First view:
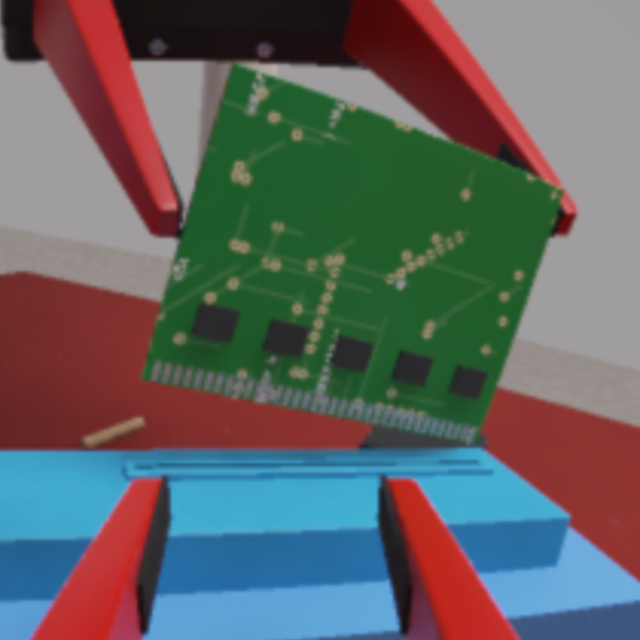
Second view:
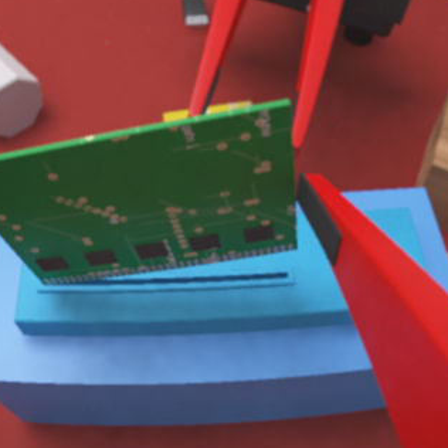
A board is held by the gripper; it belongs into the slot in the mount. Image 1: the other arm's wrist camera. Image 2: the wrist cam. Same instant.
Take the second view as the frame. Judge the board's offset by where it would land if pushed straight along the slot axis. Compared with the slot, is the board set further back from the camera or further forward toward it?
Further forward
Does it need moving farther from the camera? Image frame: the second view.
Yes.
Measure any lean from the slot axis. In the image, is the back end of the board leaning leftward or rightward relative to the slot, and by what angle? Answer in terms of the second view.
Leftward, 10.3°
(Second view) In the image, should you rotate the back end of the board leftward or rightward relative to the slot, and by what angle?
Rightward, 10.3°
